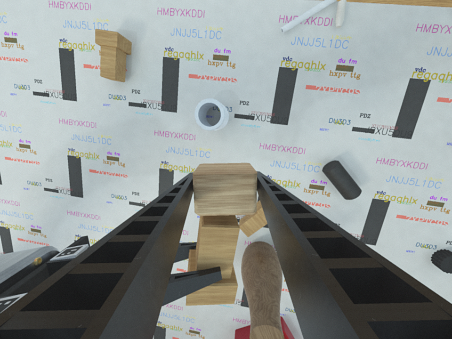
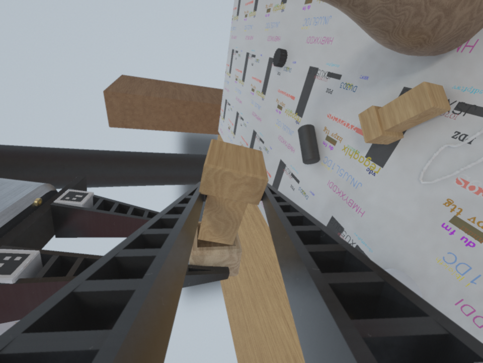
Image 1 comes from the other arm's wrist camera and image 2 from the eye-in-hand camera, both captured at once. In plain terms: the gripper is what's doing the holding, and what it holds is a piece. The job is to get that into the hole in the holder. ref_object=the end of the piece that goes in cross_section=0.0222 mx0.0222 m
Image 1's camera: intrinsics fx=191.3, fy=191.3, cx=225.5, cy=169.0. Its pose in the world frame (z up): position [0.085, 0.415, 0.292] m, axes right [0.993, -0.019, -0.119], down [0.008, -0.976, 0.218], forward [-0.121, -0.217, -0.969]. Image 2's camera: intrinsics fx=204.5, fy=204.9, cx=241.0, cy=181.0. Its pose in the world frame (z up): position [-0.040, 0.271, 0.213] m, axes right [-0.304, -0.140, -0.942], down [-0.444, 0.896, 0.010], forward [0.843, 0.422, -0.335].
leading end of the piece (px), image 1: [219, 215]
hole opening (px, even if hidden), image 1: [226, 204]
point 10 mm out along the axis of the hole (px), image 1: [226, 219]
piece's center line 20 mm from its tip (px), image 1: [215, 241]
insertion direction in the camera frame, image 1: [-0.02, -0.98, -0.20]
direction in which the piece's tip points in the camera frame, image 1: [0.14, -0.94, -0.31]
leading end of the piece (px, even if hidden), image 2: [216, 229]
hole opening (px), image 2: [215, 233]
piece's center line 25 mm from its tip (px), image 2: [224, 202]
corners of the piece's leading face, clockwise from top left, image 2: [203, 216], [231, 221], [230, 244], [199, 239]
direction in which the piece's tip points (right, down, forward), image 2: [-0.26, 0.81, 0.53]
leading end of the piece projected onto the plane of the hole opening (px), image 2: [216, 238]
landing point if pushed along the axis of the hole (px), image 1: [219, 204]
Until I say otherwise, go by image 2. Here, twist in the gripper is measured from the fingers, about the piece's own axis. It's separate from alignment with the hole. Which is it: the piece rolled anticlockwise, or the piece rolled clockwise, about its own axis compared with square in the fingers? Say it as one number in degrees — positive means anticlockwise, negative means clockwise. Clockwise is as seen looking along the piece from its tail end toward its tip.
-1.8
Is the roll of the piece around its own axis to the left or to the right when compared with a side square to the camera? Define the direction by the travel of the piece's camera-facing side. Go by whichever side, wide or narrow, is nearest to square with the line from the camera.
right
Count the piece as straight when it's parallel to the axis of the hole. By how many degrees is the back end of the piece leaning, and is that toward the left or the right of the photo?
7.7°, toward the right.
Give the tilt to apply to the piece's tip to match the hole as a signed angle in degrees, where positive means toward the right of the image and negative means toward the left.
+7.7°
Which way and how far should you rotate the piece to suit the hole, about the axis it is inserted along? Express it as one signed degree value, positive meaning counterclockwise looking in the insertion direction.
+8.3°
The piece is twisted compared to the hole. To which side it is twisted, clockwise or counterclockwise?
Clockwise
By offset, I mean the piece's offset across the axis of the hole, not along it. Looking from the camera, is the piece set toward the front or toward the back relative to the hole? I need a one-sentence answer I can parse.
It is set toward the front.
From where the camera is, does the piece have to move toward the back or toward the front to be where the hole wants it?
back
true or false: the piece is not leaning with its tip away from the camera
false
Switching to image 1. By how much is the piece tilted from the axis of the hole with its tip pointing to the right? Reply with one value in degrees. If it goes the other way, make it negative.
8.9
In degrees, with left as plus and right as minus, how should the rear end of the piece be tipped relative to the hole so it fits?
-8.9°
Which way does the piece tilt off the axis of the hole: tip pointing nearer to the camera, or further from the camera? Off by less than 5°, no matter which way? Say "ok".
nearer
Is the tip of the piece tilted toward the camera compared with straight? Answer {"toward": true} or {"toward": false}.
{"toward": true}
